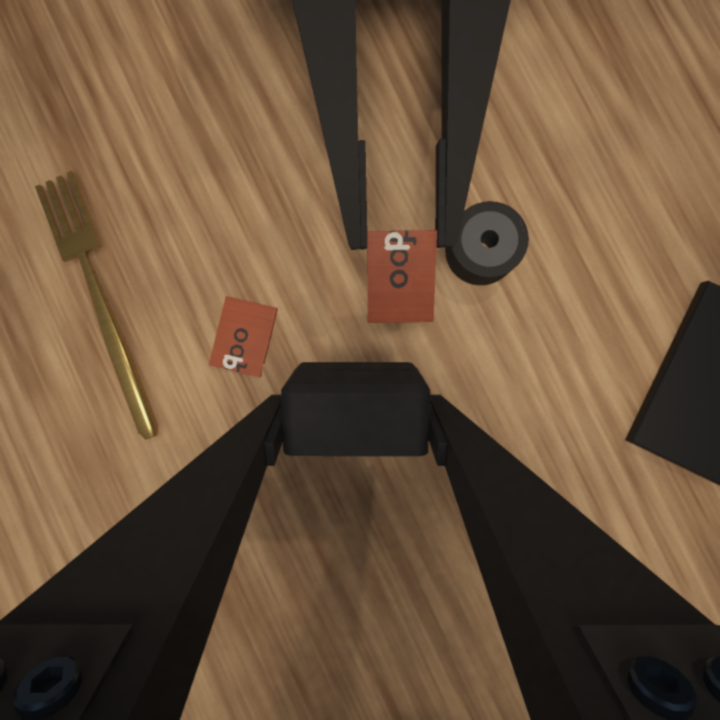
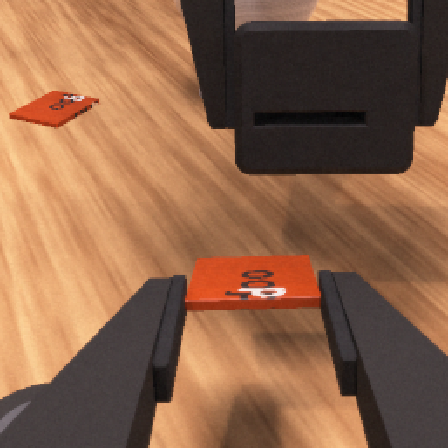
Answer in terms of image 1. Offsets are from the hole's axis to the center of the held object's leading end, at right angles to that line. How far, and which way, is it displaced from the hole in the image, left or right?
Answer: 11 mm right
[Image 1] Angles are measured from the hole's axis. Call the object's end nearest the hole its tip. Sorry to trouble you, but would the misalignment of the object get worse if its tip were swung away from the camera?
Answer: Yes
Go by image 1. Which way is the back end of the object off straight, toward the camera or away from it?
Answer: Toward the camera, by 4.7°.
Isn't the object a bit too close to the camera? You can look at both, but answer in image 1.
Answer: No
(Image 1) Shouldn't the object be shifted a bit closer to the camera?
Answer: Yes
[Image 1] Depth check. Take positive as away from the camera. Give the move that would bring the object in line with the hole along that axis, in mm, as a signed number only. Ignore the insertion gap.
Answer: -30
